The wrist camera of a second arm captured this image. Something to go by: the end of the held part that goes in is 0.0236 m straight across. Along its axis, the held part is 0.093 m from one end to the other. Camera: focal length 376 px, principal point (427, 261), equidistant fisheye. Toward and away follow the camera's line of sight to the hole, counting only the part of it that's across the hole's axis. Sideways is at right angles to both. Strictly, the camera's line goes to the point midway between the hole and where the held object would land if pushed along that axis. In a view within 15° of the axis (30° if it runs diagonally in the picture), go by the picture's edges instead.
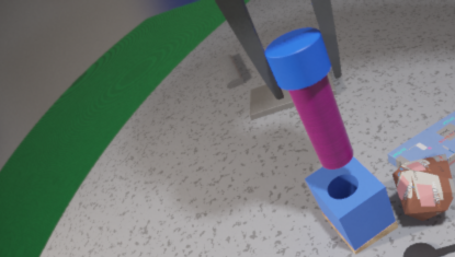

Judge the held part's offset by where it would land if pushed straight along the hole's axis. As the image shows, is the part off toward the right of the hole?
Yes
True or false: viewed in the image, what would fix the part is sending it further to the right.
False
